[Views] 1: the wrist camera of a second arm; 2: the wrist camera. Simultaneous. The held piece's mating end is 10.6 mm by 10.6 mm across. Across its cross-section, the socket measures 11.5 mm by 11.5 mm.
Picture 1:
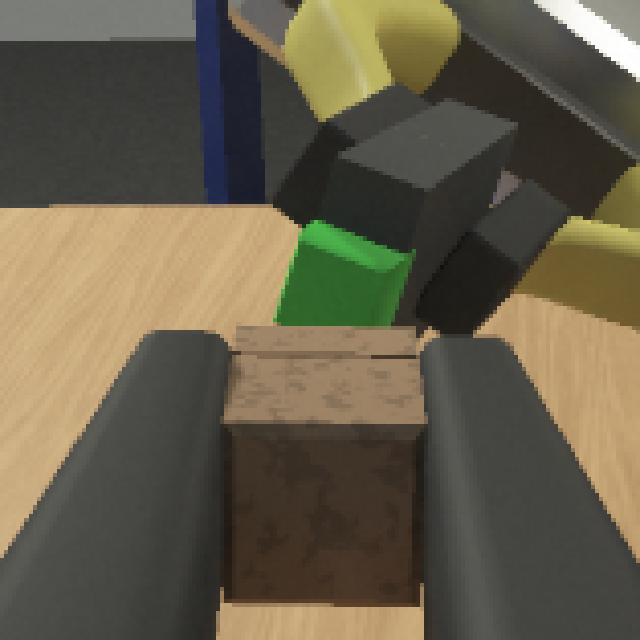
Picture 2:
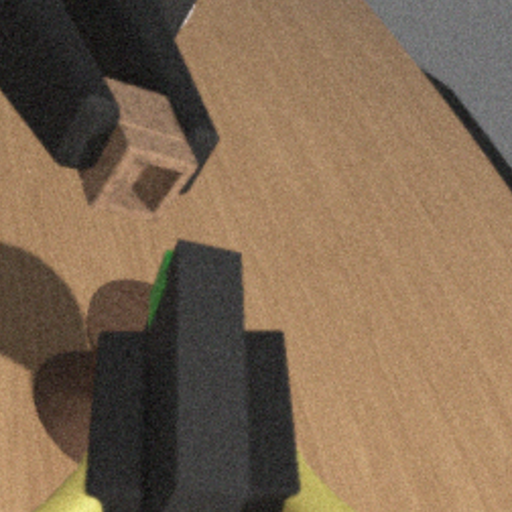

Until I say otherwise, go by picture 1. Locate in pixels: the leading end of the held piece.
(328, 298)

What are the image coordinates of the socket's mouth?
(324, 408)

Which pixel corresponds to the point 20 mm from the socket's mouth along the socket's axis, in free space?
(326, 333)

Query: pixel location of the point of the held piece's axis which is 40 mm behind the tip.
(434, 212)

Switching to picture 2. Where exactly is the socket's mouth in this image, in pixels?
(144, 187)

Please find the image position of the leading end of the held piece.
(187, 275)

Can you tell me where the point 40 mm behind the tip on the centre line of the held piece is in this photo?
(187, 471)

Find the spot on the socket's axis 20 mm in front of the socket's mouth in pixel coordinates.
(173, 263)

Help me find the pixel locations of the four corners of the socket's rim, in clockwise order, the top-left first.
(133, 159), (183, 172), (153, 213), (105, 202)

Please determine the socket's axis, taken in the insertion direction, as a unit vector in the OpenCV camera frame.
[-0.29, -0.77, 0.57]

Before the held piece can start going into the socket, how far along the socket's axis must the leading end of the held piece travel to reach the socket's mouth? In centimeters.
2.47 cm

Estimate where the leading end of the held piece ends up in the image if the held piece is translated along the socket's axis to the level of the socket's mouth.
(148, 179)

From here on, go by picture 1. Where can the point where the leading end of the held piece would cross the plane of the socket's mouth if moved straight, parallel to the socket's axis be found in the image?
(327, 385)

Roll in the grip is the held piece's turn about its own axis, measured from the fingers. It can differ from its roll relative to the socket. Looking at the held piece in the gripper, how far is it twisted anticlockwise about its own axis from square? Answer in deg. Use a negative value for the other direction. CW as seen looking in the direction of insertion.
-17

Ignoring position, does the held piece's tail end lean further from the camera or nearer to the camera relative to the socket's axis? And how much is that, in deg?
Further, 3°

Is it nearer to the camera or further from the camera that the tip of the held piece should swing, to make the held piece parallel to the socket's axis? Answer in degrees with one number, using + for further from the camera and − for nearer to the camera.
+3

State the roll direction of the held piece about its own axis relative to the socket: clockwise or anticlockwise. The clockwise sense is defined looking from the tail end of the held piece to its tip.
Anticlockwise

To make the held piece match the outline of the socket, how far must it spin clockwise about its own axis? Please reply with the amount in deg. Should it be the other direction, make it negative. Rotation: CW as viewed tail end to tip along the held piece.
+15

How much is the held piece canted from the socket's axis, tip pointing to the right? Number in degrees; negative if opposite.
-19

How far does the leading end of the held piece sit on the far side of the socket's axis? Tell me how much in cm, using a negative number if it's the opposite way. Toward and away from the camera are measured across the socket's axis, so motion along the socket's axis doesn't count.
-0.22

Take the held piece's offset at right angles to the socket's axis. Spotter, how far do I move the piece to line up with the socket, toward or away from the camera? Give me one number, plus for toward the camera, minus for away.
-2.2 mm

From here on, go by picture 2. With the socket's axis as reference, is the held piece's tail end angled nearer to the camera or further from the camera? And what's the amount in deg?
Nearer, 12°
